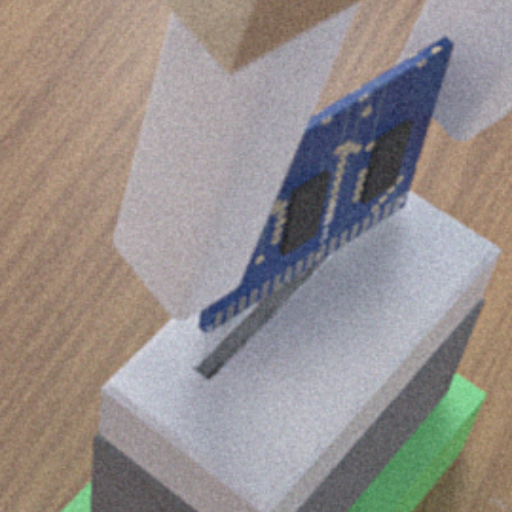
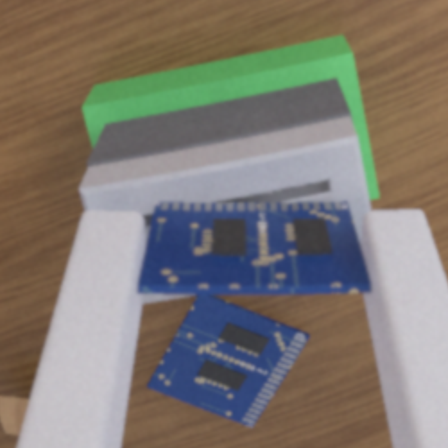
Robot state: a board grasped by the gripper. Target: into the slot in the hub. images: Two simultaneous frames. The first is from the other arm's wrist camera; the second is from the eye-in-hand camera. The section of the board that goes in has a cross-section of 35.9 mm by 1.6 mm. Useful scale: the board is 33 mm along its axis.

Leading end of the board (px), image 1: x=304, y=265
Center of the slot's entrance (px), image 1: x=287, y=285
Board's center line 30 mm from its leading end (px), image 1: x=337, y=122
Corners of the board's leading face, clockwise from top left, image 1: x=197, y=328, x=396, y=199, x=404, y=207, x=205, y=336
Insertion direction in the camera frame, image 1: [-0.02, 0.60, 0.80]
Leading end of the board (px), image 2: x=251, y=205
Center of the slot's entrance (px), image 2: x=233, y=205
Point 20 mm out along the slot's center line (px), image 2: x=233, y=252
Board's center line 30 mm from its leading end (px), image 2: x=254, y=280
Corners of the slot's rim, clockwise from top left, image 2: x=137, y=216, x=328, y=180, x=331, y=192, x=140, y=228
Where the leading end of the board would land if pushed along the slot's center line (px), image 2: x=251, y=203
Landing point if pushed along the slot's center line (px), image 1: x=303, y=271

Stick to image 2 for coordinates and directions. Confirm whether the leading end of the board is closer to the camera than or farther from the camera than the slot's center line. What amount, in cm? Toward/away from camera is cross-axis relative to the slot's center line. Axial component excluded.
Closer, 0.1 cm

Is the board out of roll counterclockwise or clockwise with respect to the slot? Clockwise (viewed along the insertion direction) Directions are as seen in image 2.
Clockwise

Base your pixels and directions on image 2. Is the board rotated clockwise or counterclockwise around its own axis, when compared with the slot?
Clockwise

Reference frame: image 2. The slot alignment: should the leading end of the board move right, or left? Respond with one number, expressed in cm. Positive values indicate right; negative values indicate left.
-0.3

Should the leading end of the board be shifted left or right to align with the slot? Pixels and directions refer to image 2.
Left
